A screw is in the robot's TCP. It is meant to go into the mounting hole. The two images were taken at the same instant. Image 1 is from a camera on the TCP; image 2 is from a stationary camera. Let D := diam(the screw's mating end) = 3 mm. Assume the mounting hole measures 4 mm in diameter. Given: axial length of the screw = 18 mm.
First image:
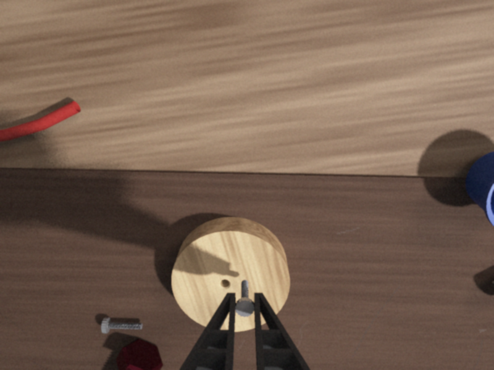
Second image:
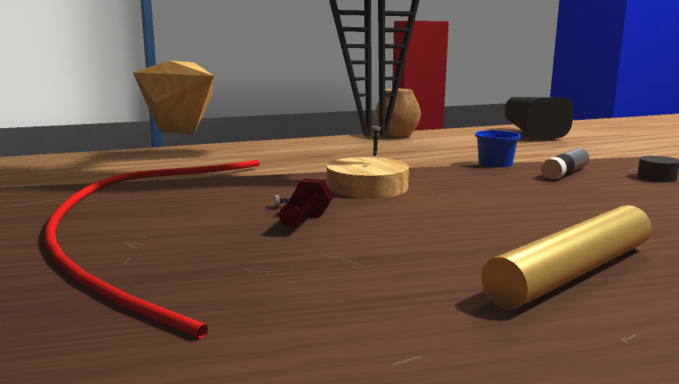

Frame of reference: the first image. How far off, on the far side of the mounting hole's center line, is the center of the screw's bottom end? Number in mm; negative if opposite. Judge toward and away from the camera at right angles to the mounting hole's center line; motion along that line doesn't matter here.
-5

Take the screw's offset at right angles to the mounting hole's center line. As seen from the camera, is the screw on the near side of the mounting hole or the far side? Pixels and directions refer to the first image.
near

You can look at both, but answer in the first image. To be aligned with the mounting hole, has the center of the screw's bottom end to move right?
No

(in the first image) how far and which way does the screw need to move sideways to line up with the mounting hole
8 mm left

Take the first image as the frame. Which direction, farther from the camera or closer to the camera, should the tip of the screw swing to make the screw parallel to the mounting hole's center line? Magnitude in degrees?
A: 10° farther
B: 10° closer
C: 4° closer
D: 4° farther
C

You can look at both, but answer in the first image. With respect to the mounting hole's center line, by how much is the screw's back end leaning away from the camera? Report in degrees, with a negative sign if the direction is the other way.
-4

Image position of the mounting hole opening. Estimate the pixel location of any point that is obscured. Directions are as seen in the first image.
(224, 284)

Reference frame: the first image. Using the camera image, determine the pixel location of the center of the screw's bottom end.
(244, 282)

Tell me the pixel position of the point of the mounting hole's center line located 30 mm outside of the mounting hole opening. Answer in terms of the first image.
(219, 333)

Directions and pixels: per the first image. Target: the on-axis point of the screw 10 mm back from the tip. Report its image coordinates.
(244, 296)

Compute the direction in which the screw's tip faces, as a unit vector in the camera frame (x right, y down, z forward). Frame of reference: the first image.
[0.00, -0.29, 0.96]

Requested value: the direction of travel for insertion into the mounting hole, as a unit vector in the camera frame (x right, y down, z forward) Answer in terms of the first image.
[0.01, -0.35, 0.94]

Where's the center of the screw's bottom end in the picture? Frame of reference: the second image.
(375, 155)

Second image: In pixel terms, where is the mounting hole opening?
(363, 165)

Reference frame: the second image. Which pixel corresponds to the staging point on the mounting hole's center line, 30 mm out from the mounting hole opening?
(364, 117)

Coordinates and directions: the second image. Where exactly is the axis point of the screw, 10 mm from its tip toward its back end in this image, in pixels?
(375, 139)

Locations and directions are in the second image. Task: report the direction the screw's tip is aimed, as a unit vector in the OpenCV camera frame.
[0.00, 0.98, 0.20]

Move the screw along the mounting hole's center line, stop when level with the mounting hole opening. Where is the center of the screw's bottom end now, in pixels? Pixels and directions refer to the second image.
(375, 163)

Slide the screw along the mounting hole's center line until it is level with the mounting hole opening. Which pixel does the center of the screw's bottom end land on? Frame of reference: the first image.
(244, 275)

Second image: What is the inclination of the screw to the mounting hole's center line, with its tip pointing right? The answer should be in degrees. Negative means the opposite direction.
0

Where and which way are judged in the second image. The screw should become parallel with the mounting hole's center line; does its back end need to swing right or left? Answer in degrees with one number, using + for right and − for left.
0
